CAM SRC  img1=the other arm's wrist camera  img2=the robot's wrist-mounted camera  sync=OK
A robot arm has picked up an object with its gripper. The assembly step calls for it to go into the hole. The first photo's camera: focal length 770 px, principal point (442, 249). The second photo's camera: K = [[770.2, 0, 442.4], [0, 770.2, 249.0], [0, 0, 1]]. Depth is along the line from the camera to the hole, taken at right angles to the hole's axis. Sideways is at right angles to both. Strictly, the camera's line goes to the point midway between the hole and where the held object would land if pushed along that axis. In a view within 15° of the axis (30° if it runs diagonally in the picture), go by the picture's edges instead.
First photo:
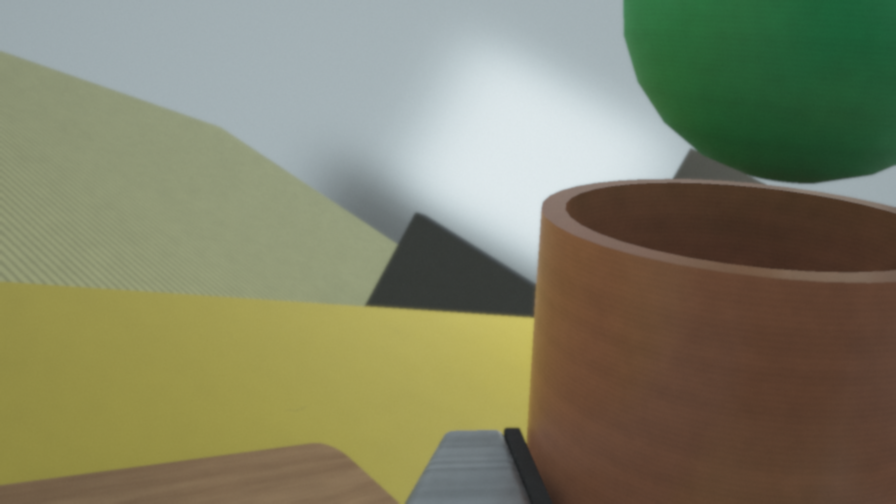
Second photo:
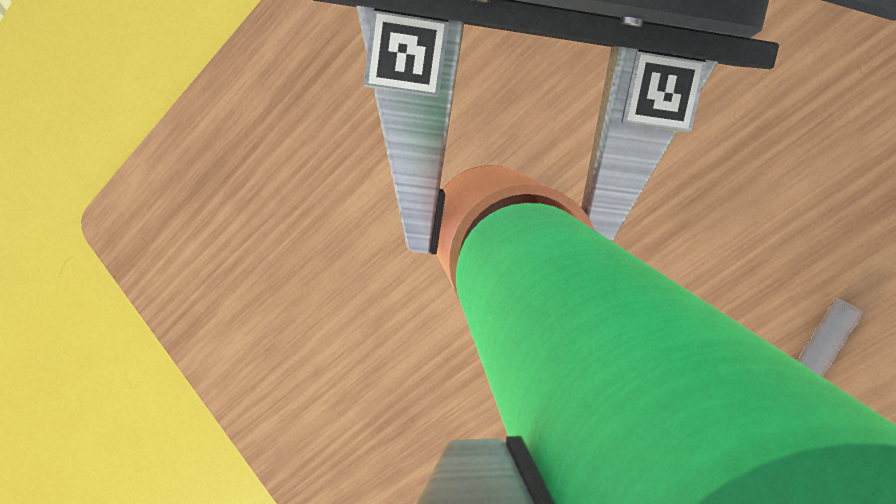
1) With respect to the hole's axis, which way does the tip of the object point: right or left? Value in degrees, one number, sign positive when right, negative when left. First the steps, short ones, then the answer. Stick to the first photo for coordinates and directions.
Tip at (781, 176)
10 mm back along its center line: (805, 49)
If it were straight, that would be at (801, 49)
The difference has a component of 4.5 px right
At about 14.18 px/mm, that's 4.5 / 14.18 = 0.3 mm
Its back end leans asin(0.3 / 10) = 2° that way, so its tip points left
So: -2
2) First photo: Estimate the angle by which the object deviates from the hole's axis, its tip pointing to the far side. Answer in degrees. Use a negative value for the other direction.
-1
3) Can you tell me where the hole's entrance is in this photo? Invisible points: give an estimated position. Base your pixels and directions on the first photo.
(744, 217)
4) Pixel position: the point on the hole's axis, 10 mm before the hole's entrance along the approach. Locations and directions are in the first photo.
(761, 93)
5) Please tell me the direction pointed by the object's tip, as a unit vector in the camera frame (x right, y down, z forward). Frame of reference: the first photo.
[-0.06, 0.96, 0.27]
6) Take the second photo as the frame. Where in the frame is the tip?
(517, 261)
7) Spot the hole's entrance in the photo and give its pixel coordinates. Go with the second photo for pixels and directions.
(525, 260)
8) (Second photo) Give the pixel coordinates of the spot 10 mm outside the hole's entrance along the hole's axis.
(535, 270)
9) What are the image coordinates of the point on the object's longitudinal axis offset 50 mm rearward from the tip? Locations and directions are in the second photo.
(573, 331)
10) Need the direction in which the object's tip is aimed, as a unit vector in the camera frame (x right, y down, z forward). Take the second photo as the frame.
[-0.07, -0.19, 0.98]
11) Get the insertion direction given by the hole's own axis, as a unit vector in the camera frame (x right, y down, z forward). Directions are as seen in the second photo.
[-0.11, -0.20, 0.97]
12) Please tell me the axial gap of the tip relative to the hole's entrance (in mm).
3.5 mm
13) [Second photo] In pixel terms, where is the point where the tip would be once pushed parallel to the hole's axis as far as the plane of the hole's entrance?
(514, 257)
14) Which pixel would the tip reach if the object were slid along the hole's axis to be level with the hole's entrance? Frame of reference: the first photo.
(775, 218)
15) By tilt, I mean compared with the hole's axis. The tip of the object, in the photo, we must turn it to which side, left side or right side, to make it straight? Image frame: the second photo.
left
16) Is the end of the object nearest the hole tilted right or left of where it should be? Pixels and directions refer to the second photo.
right
